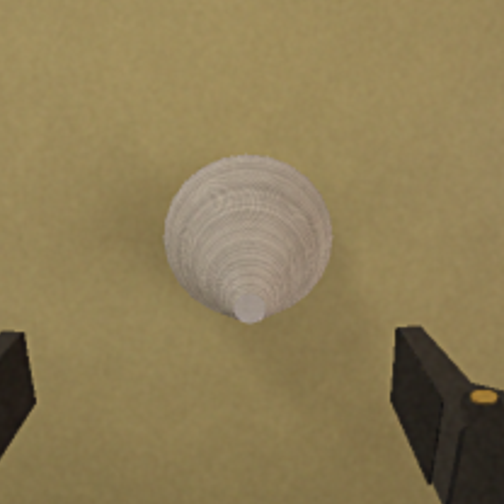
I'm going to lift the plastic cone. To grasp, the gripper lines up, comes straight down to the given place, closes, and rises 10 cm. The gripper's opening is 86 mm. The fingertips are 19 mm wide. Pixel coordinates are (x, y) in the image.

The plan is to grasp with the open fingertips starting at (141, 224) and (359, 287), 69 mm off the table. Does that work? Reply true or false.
true
